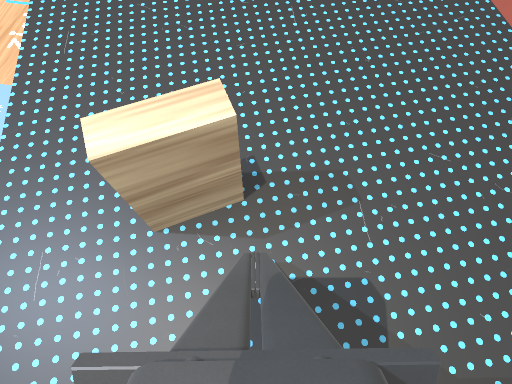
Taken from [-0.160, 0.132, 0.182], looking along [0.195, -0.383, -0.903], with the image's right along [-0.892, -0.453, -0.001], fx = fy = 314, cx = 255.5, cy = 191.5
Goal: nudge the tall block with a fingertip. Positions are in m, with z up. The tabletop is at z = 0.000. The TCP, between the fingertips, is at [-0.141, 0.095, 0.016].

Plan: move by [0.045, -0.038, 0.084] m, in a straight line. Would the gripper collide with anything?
Yes

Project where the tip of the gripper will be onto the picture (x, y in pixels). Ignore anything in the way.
[191, 53]

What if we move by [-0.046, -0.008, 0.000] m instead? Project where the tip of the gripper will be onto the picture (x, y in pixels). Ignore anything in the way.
[341, 281]

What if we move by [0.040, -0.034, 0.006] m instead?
[220, 170]

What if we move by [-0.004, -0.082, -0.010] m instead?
[316, 151]

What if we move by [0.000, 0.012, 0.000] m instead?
[244, 276]
